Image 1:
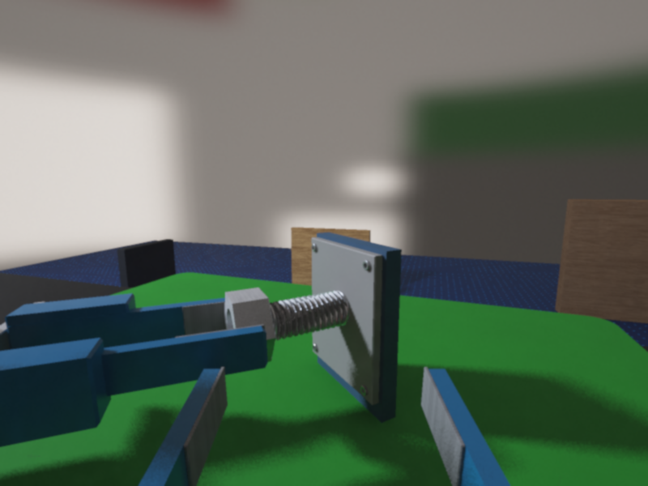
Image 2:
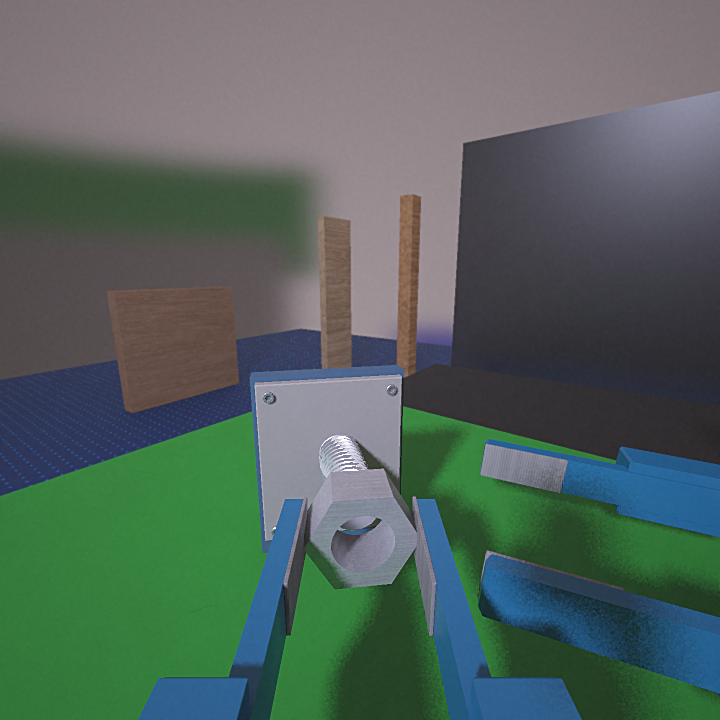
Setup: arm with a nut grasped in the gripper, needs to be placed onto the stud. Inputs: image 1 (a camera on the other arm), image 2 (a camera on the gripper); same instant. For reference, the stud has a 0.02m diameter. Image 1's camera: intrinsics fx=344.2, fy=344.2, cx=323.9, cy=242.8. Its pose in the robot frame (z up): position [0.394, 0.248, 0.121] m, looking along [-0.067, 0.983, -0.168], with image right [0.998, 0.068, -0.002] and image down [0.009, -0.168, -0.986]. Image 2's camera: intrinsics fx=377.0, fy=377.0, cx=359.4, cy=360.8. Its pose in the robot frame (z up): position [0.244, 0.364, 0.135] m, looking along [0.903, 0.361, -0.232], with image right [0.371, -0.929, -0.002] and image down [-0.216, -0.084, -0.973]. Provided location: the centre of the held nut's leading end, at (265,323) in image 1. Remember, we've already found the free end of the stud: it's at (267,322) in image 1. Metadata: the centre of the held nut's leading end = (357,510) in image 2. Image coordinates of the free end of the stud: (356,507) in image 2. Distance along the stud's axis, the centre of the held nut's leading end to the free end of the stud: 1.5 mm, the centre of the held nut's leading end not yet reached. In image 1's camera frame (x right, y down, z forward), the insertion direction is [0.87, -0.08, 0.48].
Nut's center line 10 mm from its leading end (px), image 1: (245,326)
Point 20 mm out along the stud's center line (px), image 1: (227,330)
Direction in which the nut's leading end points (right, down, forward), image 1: [0.91, -0.09, 0.41]
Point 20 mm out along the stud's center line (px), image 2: (368,546)
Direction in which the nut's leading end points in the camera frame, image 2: [-0.12, -0.24, 0.96]
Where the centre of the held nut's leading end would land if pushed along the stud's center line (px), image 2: (356,507)
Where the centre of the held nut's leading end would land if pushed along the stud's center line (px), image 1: (268,322)
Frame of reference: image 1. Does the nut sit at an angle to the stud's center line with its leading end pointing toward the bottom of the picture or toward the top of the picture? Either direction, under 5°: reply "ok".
ok
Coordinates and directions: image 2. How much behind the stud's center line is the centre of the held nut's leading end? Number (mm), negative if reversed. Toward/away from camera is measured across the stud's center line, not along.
0
